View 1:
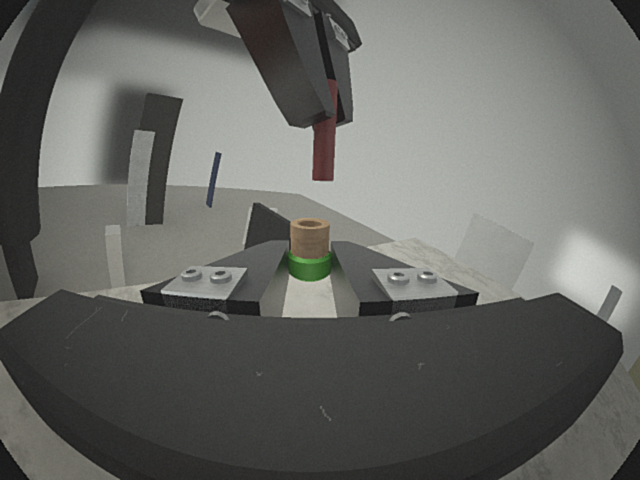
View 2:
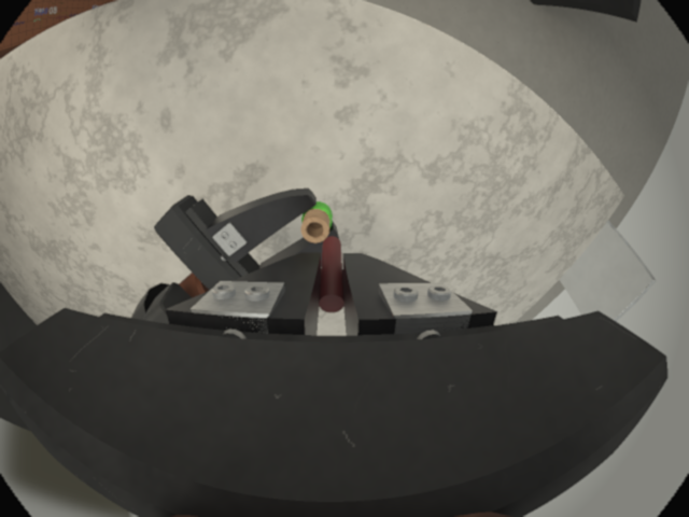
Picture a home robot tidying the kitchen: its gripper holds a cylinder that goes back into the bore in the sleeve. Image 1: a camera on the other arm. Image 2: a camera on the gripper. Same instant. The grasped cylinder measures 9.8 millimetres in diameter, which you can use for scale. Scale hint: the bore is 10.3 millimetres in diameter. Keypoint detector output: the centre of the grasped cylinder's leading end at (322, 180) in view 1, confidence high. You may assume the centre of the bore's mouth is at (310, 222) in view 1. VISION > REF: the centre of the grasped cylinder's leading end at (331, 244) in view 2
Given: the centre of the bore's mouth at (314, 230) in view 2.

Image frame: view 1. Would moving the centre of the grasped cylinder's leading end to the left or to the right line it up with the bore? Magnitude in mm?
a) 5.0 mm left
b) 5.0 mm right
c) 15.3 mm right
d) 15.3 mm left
a
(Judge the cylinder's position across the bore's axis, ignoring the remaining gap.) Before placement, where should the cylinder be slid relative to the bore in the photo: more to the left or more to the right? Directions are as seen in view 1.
It should be slid more to the left.
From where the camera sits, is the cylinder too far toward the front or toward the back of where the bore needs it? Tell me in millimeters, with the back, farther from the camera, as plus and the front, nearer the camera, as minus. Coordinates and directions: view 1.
+9.3 mm
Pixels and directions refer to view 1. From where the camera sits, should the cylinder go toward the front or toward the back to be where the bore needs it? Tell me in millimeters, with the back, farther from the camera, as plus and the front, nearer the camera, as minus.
-9.3 mm
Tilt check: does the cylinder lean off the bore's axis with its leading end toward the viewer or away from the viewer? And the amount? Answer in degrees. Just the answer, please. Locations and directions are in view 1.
toward, 1°
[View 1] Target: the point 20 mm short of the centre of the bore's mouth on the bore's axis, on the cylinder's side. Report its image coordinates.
(311, 176)
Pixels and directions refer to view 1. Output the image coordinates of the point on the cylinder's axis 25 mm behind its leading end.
(324, 125)
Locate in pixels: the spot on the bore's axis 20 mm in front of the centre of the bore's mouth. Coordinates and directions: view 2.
(311, 247)
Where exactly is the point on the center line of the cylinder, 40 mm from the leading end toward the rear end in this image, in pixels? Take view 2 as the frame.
(331, 294)
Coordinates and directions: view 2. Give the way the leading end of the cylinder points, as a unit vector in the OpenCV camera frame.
[-0.04, -0.55, 0.84]
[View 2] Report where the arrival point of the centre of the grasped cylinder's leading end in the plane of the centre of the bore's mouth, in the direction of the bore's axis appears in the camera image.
(332, 229)
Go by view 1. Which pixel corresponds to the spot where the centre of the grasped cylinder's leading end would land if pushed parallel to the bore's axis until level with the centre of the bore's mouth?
(321, 217)
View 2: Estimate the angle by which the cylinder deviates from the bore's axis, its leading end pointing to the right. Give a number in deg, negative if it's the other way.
-1
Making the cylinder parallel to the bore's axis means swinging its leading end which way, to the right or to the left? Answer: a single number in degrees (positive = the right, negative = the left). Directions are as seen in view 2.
+1
